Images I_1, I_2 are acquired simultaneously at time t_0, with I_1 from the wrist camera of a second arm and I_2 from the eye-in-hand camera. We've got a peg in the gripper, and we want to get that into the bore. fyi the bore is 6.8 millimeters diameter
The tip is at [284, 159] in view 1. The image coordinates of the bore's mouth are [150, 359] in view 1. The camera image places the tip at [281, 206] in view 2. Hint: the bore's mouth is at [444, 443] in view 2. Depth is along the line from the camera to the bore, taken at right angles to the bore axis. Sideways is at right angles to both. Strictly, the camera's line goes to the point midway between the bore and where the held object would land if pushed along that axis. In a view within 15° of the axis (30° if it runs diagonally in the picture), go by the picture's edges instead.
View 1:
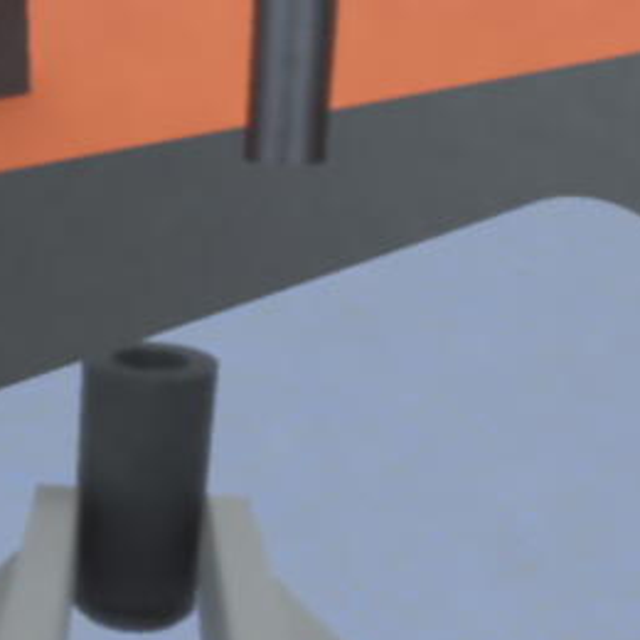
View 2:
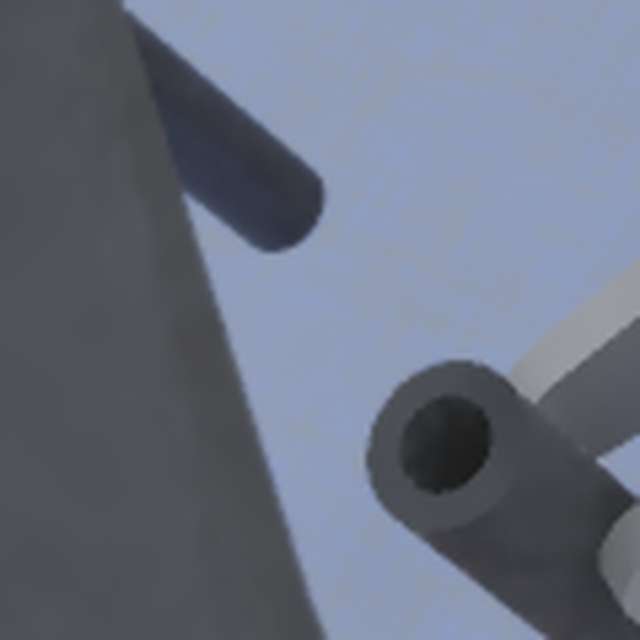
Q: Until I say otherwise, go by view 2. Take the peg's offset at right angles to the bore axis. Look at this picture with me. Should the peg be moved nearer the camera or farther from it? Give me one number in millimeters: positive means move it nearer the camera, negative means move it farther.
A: +8.4 mm
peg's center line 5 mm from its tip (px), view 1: [289, 91]
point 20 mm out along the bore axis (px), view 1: [167, 113]
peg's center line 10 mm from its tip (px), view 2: [200, 139]
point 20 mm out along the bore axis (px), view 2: [288, 311]
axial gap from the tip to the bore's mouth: 17.2 mm
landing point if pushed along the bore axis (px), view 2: [411, 321]
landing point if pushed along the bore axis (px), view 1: [261, 372]

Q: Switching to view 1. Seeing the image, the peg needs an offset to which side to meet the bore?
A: The left

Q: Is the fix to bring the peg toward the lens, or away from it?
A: Away from the lens, 1.6 mm.

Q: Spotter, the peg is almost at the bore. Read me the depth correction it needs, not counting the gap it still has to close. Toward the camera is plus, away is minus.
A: -1.6 mm
